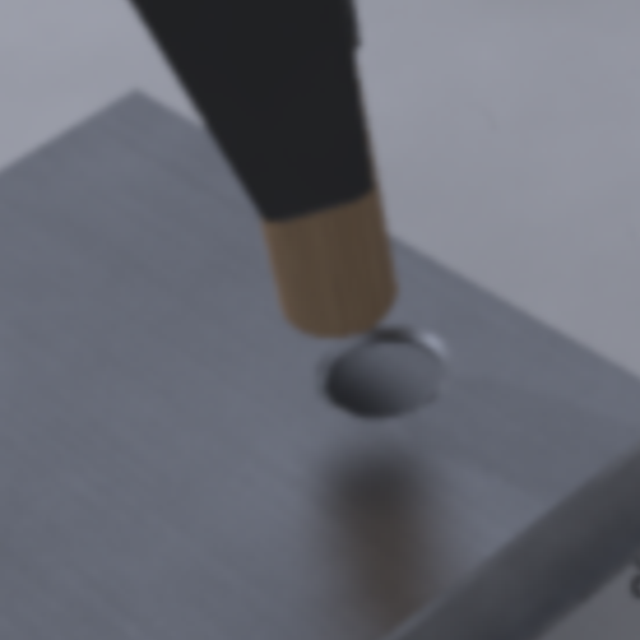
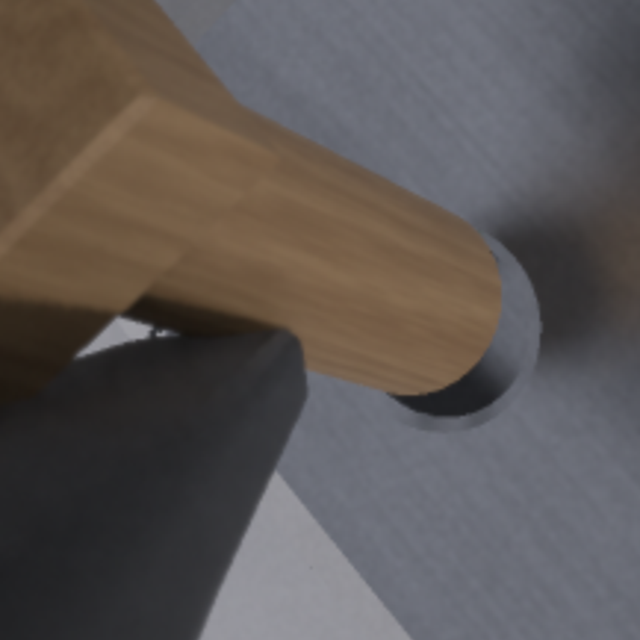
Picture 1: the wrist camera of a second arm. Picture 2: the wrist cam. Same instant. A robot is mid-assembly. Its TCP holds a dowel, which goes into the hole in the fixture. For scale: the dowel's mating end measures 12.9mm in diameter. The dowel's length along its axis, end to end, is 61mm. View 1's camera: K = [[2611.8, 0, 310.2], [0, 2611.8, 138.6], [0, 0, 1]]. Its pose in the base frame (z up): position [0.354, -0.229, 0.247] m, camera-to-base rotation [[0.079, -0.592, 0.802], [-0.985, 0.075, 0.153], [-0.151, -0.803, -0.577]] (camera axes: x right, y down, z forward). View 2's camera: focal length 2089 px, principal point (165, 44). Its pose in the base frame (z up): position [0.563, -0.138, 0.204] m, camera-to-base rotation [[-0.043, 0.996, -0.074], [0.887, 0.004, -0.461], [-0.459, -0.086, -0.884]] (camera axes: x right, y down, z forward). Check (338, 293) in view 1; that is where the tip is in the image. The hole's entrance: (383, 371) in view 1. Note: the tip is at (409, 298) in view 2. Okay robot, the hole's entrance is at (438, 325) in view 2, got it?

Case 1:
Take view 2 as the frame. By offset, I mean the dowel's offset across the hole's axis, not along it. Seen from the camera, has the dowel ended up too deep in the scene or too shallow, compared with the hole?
Too shallow
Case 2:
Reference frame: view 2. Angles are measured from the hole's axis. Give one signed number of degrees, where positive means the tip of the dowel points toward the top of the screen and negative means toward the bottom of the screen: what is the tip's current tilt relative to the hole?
-9
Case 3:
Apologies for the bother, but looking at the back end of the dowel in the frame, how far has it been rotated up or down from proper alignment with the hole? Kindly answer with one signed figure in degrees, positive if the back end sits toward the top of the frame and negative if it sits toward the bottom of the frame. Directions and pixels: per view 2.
+9°
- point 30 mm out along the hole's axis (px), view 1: (344, 155)
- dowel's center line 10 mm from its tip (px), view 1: (325, 230)
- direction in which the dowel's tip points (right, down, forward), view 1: [0.14, 0.70, 0.70]
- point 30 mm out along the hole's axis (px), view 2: (268, 342)
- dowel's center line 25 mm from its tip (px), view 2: (250, 236)
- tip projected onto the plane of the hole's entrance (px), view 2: (476, 294)
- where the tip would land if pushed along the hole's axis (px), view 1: (356, 388)
